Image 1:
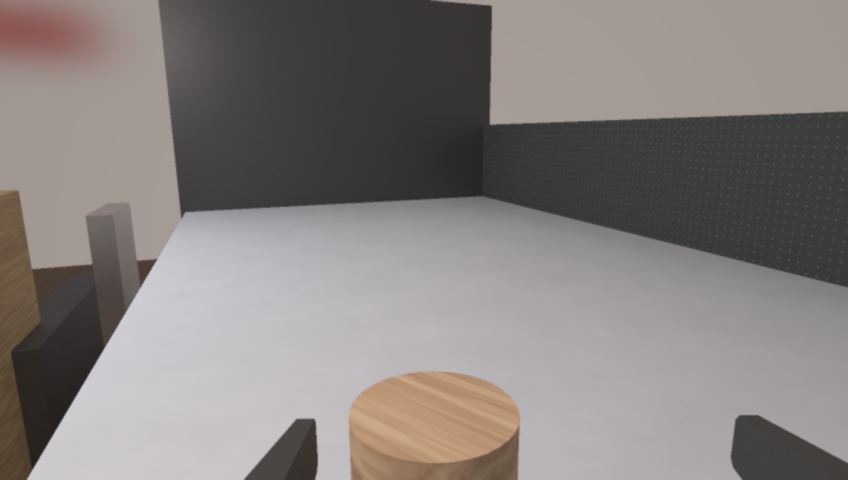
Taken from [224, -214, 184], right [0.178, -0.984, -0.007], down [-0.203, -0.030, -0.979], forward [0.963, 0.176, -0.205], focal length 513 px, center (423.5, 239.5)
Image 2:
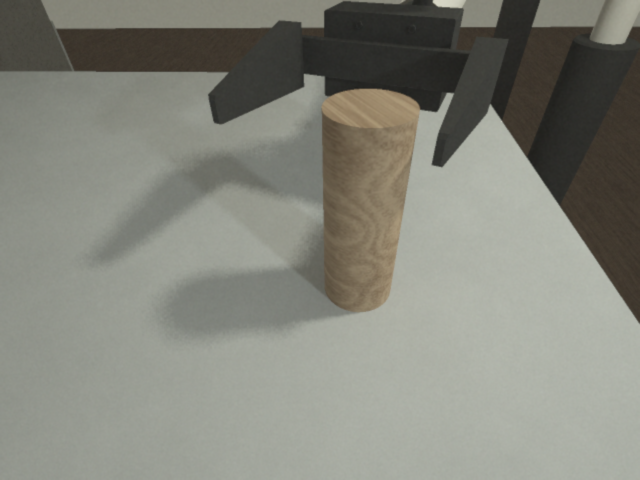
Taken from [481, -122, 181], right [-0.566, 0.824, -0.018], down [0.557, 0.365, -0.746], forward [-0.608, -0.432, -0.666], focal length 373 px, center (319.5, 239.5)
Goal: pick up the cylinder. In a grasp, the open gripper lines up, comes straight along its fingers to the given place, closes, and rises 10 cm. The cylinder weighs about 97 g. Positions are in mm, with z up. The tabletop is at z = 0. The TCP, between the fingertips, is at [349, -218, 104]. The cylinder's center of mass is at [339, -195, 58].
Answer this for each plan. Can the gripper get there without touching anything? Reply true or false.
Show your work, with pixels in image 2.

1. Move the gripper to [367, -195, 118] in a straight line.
Path of the gripper's tip: [314, 129] to [334, 126]
Height above the table: 104 mm to 118 mm
Nothing is in the way.
Answer: true
